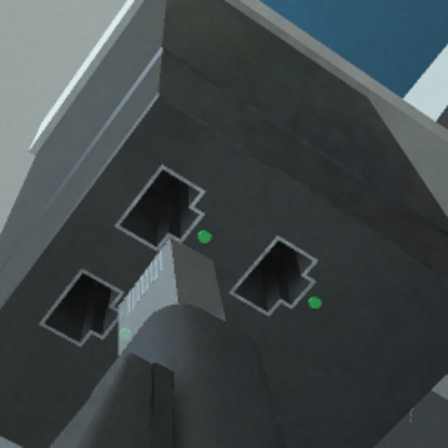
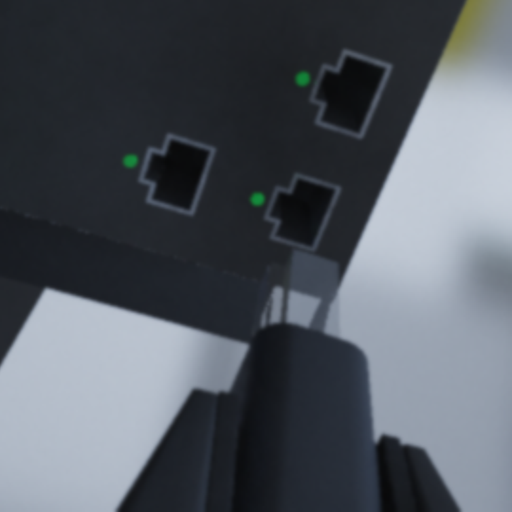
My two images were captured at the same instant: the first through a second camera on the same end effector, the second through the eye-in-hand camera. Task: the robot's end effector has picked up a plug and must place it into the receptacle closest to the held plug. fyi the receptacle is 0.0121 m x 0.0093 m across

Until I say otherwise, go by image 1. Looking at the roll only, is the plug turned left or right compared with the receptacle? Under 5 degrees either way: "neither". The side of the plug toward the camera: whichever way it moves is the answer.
neither

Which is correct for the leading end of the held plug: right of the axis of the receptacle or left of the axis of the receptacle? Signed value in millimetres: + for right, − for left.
+1

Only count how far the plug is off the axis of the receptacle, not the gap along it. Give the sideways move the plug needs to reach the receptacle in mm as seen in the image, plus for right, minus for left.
-1 mm

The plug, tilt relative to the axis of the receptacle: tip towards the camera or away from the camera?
Away

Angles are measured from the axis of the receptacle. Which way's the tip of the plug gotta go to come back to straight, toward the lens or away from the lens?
Toward

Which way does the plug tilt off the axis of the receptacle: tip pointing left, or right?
Left

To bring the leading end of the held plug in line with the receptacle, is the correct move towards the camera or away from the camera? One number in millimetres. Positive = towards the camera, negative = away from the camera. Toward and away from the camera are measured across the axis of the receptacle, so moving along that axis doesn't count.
-1

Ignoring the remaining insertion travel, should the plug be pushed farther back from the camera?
Yes.
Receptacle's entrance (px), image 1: (159, 208)
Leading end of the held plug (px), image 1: (165, 282)
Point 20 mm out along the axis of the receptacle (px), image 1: (153, 305)
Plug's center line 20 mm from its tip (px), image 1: (179, 419)
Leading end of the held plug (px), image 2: (301, 285)
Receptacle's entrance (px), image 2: (305, 213)
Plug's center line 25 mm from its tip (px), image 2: (290, 469)
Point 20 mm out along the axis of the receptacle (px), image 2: (311, 294)
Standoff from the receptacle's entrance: 17 mm
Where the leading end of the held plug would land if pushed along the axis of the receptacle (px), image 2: (298, 218)
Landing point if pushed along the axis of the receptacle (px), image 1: (169, 204)

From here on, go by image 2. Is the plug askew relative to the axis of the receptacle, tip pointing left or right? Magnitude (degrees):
Right, 4.7 degrees
